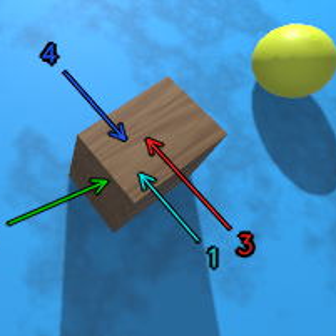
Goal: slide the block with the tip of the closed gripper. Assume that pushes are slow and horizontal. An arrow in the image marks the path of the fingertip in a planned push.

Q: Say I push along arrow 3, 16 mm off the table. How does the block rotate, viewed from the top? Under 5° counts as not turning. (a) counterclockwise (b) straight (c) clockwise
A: a
